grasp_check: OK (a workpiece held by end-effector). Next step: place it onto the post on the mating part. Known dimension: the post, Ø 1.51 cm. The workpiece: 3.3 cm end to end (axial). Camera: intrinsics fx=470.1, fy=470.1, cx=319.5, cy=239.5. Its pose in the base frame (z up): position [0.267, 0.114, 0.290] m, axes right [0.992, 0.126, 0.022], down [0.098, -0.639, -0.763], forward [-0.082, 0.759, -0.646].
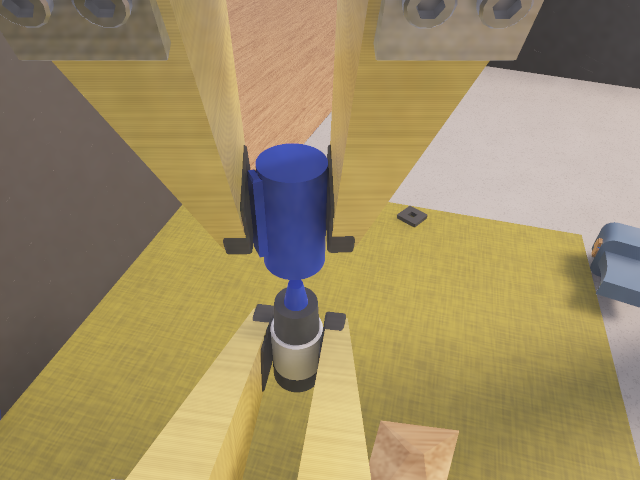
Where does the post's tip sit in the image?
(295, 283)
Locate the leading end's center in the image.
(294, 258)
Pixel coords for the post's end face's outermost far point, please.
(295, 278)
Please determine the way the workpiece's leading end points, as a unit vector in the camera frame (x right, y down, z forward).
[-0.02, 0.74, 0.67]
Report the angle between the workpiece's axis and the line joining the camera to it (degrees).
46
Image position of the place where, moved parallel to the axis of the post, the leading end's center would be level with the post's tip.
(295, 274)
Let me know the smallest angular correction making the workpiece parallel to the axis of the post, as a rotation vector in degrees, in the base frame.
[0, 0, 0]
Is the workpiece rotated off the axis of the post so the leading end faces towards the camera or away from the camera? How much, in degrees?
0 degrees
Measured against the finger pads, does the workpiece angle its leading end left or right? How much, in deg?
0 degrees
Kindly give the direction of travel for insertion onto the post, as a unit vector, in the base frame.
[0.00, 0.03, -1.00]
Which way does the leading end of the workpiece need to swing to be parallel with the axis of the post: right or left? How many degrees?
0 degrees
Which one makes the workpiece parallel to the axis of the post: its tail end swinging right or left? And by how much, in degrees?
0 degrees
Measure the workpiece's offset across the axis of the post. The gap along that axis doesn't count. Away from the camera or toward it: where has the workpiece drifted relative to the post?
Away from it
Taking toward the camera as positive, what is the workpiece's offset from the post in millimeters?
-4 mm
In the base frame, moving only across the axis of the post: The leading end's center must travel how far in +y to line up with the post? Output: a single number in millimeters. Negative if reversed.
-4
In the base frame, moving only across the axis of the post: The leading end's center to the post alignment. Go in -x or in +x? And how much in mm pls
1 mm +x
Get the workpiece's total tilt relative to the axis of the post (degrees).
0
